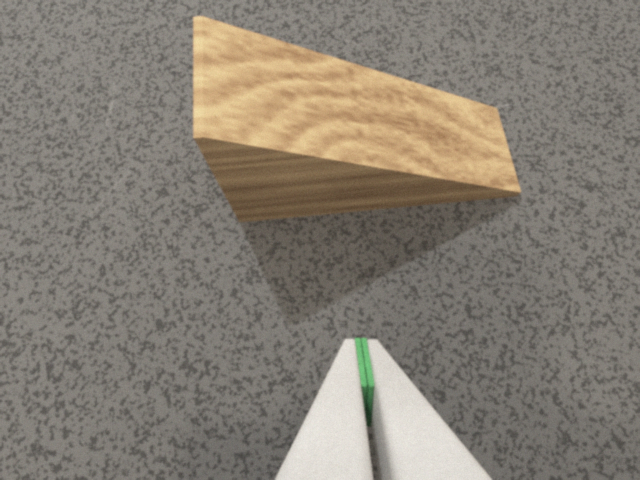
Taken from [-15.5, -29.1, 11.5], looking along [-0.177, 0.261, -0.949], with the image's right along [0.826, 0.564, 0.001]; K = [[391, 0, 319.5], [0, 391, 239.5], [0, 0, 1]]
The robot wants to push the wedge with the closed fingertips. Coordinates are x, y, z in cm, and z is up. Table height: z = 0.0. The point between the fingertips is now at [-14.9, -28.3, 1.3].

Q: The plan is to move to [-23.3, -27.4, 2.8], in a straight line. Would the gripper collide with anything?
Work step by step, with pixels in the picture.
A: Path of the gripper's tip: [359, 357] to [104, 134]
Height above the table: 1.3 cm to 2.8 cm
Nothing is in the way.
Answer: No.

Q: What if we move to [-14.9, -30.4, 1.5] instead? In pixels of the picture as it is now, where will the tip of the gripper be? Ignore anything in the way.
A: [309, 439]

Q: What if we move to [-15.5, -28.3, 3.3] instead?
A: [341, 334]

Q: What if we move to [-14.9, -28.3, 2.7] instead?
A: [366, 354]
